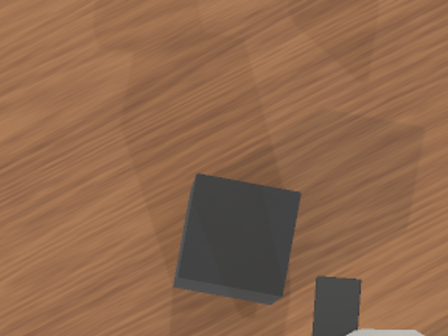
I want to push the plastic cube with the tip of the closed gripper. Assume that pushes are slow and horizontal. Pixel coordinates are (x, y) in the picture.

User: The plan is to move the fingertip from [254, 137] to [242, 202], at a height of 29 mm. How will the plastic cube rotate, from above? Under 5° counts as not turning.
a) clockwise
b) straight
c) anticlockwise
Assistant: b
